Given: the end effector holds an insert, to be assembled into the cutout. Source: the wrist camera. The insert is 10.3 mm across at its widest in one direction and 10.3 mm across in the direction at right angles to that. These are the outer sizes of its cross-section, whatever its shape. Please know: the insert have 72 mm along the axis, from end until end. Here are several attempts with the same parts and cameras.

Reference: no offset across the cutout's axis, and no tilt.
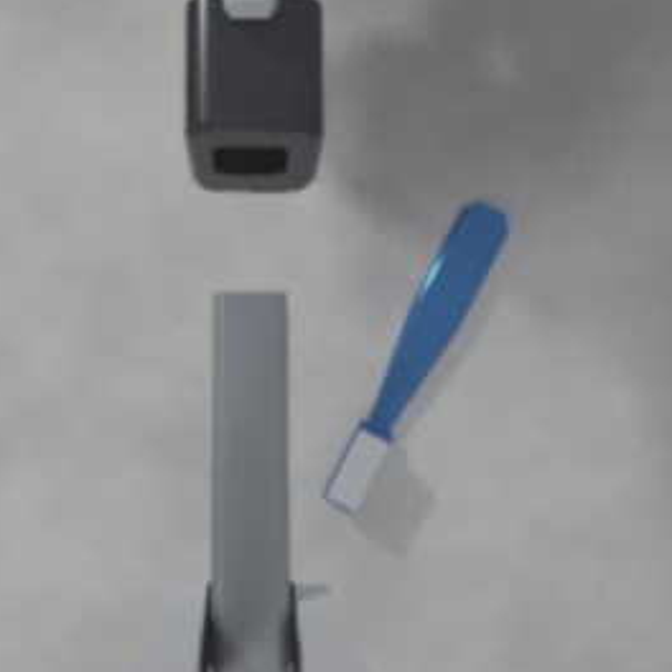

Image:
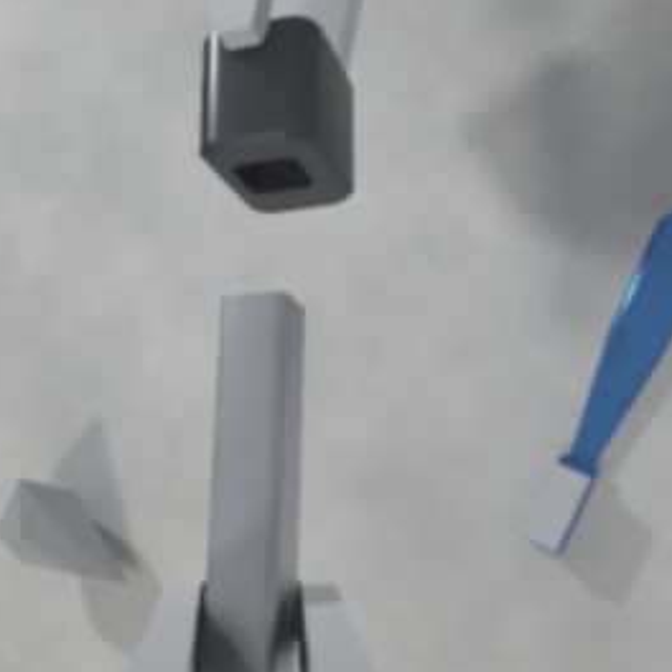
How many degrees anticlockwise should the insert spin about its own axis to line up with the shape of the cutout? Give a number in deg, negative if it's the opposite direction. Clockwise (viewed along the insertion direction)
-0.2
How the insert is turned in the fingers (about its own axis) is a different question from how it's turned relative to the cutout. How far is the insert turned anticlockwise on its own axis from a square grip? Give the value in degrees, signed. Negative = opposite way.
22.6
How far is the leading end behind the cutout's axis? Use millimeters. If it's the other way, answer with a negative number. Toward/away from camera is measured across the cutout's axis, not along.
-4
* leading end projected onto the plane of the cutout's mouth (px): (266, 164)

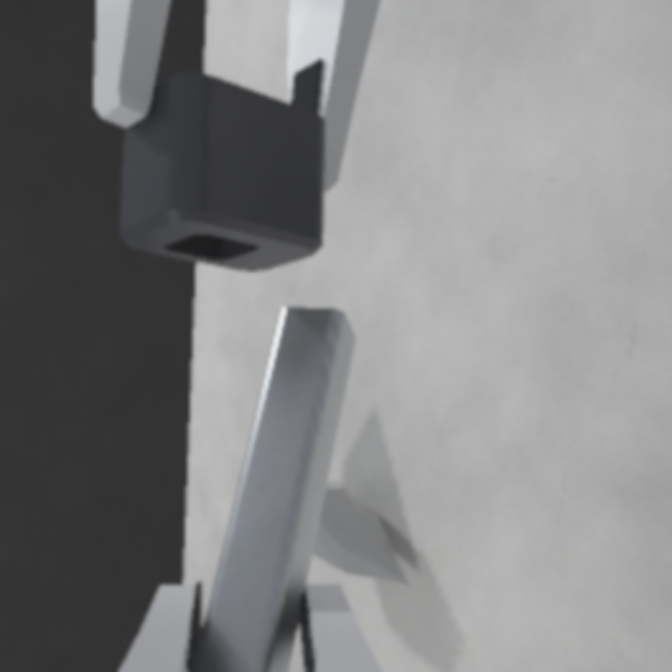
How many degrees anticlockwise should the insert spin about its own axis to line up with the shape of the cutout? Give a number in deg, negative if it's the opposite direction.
31.9
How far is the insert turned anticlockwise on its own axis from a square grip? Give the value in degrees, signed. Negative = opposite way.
19.8
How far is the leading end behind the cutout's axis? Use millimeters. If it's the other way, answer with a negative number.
14
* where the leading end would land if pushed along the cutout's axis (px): (319, 275)

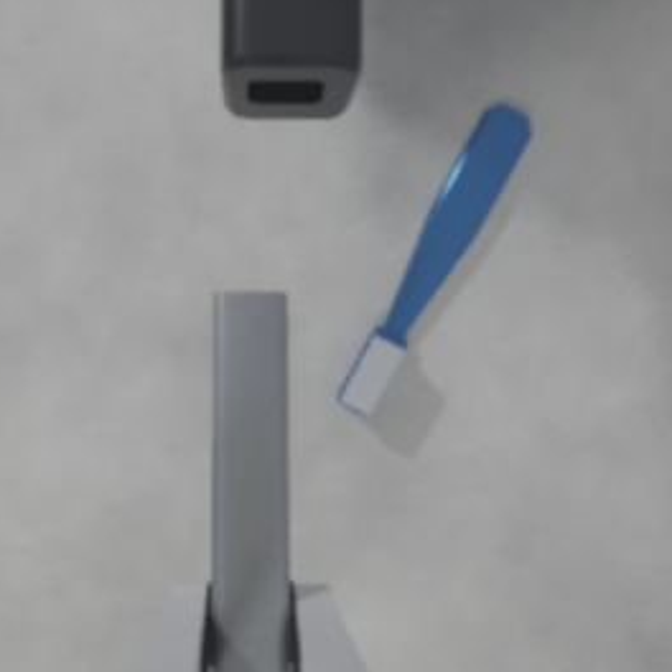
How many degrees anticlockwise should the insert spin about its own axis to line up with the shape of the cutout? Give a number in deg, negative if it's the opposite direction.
0.0
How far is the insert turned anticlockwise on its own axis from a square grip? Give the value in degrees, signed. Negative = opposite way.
0.0
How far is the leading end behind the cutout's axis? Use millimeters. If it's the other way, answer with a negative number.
-1
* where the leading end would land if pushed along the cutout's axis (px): (251, 90)

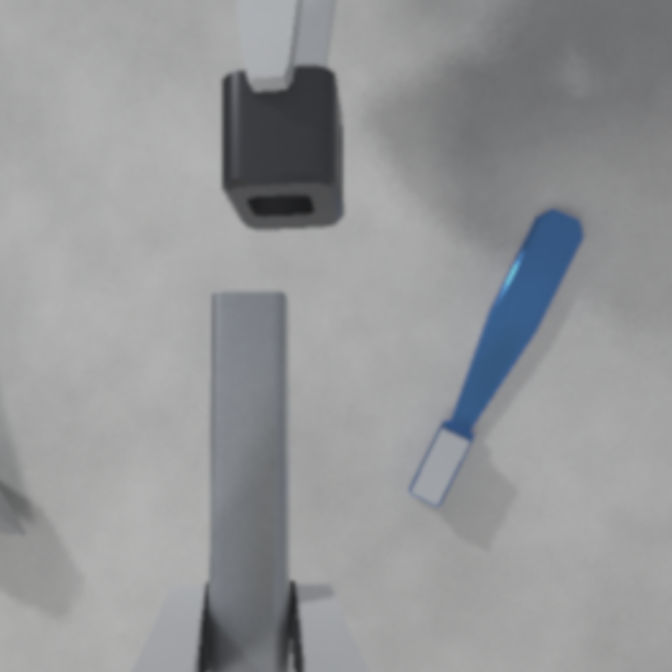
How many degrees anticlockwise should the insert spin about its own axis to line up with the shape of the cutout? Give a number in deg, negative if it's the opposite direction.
3.8
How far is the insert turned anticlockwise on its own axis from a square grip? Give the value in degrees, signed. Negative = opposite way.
5.8
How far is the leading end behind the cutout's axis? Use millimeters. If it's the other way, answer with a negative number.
-24
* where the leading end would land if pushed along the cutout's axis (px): (250, 151)

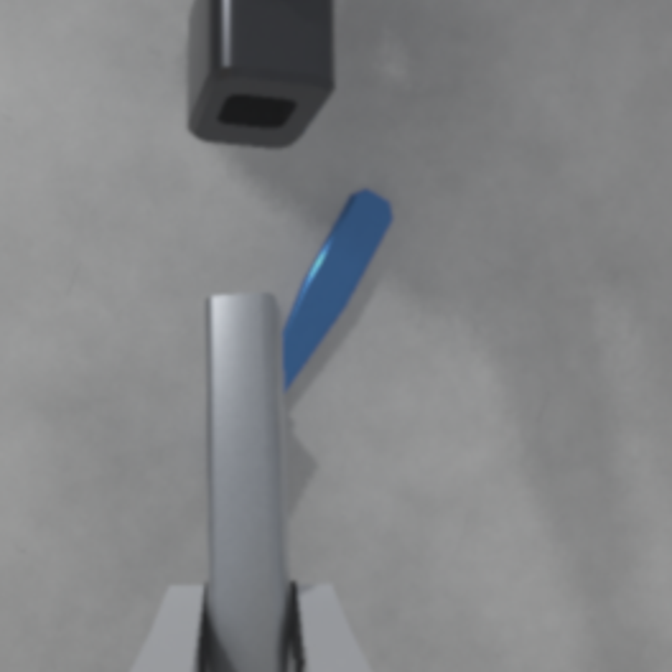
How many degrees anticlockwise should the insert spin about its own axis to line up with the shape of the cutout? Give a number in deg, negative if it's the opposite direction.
-22.4
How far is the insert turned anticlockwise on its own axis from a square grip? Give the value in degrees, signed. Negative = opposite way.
9.1
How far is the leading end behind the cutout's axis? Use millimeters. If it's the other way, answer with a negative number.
0
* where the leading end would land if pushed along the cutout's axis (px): (243, 112)

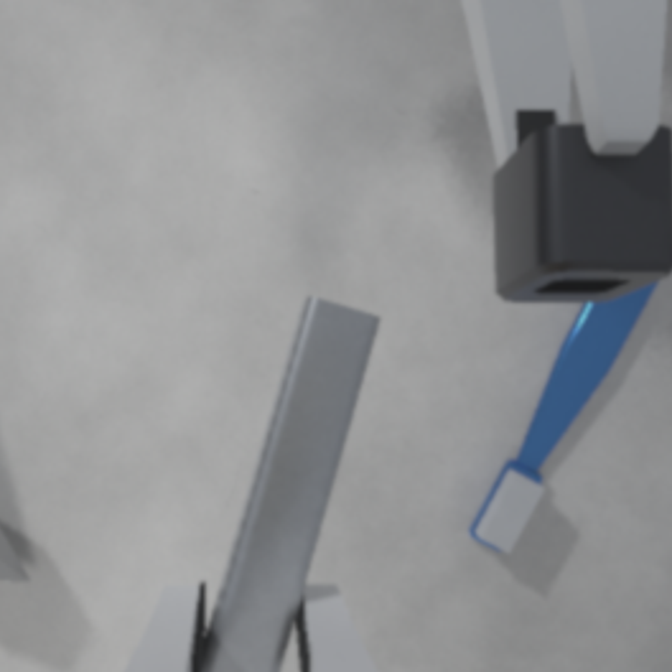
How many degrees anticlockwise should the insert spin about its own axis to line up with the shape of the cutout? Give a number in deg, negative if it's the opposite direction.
1.9
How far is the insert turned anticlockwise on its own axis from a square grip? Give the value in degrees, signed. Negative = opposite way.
-2.8
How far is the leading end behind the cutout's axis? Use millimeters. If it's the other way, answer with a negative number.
-10
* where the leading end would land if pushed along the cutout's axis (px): (340, 282)

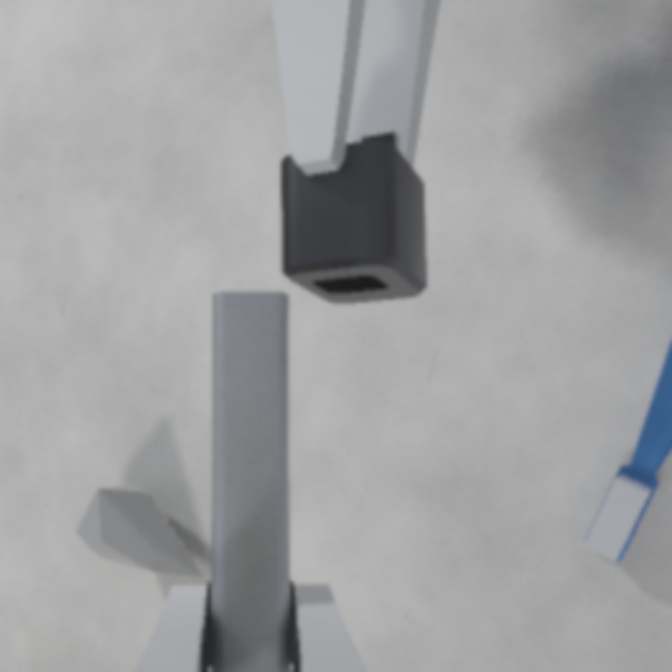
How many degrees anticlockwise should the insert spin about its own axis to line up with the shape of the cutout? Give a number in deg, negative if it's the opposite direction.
25.5
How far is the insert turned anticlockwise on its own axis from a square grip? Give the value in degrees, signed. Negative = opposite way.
0.0
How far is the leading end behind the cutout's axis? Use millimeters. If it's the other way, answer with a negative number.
-20
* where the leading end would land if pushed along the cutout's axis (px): (250, 252)
